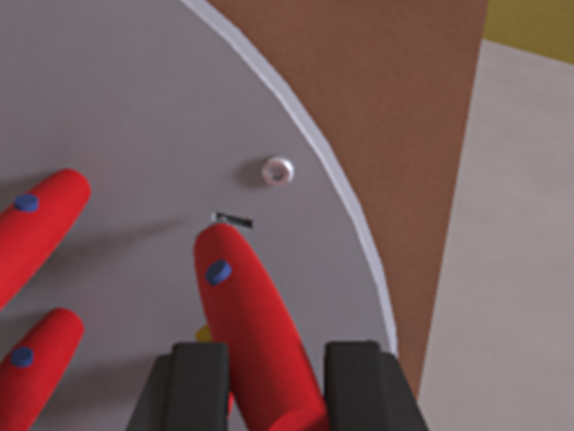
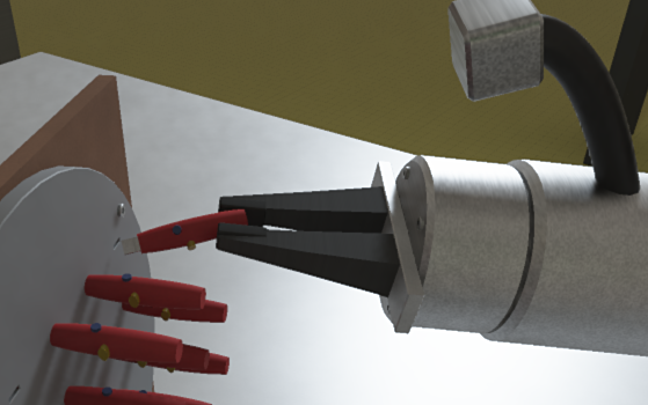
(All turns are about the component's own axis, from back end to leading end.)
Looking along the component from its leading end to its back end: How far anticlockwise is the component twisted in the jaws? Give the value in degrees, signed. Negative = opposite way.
-33

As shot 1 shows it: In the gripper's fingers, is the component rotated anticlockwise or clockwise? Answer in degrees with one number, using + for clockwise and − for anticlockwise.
-33

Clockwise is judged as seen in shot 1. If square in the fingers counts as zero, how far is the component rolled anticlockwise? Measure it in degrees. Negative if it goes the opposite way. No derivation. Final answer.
33
